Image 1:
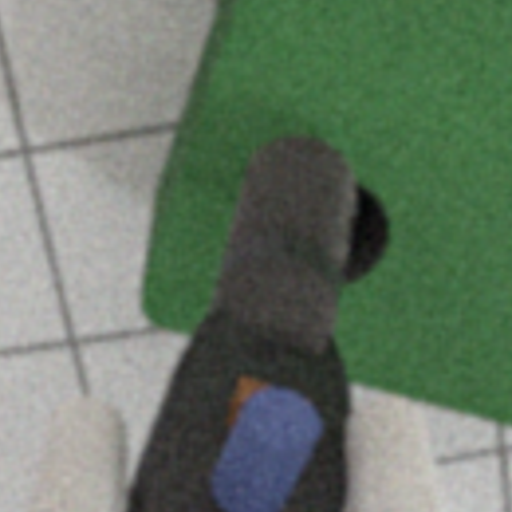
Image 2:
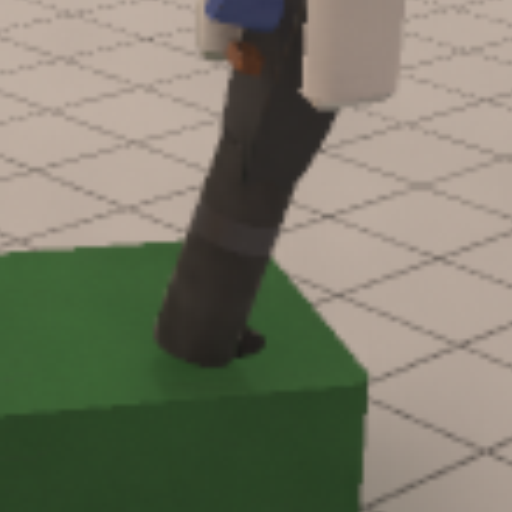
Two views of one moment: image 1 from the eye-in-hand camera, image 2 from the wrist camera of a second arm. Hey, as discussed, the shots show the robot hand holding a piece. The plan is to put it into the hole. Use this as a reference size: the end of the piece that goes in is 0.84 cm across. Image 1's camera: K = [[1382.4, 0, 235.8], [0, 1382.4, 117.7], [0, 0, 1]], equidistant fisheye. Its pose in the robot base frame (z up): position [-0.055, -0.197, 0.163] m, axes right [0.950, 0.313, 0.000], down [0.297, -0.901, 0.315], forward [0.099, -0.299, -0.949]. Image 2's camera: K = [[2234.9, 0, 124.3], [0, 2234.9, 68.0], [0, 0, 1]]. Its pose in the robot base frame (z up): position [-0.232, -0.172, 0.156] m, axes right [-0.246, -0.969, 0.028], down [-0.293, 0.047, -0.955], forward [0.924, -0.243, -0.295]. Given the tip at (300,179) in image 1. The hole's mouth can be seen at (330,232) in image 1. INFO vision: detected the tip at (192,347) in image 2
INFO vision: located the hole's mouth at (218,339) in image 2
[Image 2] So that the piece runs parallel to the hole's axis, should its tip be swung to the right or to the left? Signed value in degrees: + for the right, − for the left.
16

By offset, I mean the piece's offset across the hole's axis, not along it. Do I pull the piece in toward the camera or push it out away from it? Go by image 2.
Push it out away from the camera, 4.9 mm.
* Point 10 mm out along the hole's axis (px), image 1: (339,287)
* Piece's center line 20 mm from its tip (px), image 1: (265,354)
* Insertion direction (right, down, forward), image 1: [0.00, -0.32, 0.95]
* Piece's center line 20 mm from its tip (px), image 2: (257,164)
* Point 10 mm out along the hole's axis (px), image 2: (222,247)
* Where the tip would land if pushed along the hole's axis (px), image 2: (191,359)
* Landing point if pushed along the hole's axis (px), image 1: (299,174)
